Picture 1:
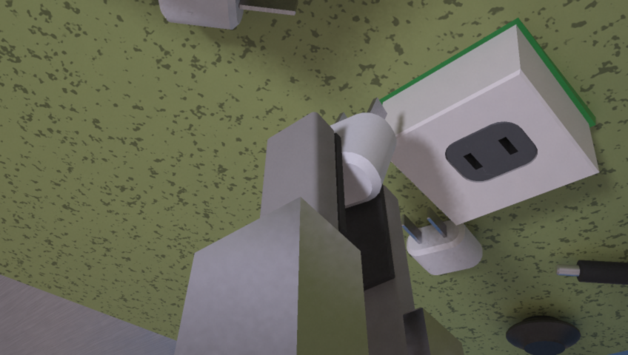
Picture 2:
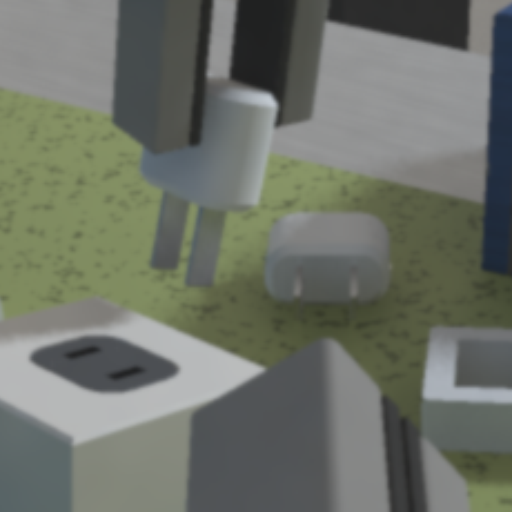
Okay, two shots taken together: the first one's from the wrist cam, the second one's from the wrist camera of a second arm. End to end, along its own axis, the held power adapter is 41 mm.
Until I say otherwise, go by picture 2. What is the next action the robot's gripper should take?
Tilt the held power adapter's rear end 9° to the left and 6° toward the viewer, pivoting on its tip. Twist it 7° anticlockwise, as seen from its rear end. Move the held power adapter 14.6 mm to the left and 41.5 mm toward the viewer. Then guide it straight in.
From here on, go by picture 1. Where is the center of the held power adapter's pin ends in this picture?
(363, 113)
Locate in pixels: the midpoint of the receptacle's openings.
(490, 153)
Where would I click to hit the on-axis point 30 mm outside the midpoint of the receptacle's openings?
(492, 224)
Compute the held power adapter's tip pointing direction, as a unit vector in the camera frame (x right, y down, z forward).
[0.31, -0.58, 0.75]
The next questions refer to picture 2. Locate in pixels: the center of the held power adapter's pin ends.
(180, 278)
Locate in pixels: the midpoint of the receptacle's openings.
(104, 362)
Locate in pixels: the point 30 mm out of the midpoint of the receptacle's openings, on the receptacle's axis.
(106, 205)
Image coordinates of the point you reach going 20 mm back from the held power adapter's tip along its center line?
(198, 183)
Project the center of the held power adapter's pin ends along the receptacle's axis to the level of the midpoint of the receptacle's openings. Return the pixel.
(180, 290)
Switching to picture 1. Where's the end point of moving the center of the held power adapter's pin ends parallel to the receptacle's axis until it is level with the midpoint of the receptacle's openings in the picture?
(364, 107)
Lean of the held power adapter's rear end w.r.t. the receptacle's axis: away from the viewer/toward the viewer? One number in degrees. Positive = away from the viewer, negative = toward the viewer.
-9
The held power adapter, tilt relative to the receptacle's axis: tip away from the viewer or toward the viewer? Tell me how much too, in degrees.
9° away
